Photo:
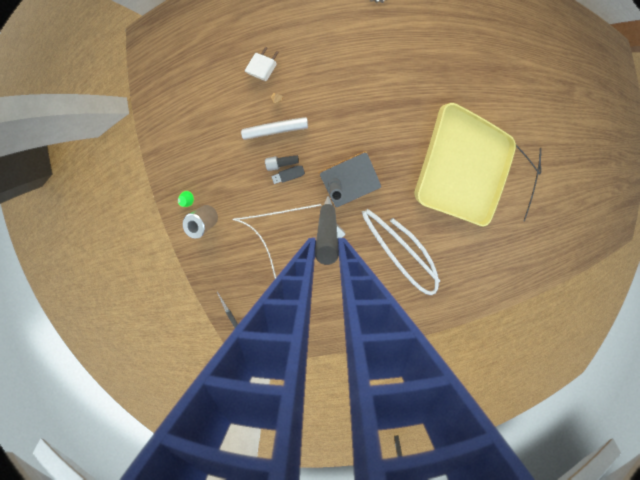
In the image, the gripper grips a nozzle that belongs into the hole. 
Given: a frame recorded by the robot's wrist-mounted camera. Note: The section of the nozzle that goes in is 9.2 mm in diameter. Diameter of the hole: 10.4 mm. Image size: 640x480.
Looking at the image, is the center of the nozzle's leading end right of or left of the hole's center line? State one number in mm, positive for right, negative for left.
-10
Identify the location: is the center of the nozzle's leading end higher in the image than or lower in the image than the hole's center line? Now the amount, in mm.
Higher, 7 mm
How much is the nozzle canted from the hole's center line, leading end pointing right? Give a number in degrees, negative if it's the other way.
1
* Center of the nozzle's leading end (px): (328, 197)
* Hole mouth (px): (336, 195)
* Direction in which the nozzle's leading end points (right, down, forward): [0.01, -0.38, 0.92]
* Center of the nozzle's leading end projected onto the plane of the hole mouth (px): (327, 189)
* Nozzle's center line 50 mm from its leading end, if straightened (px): (328, 212)
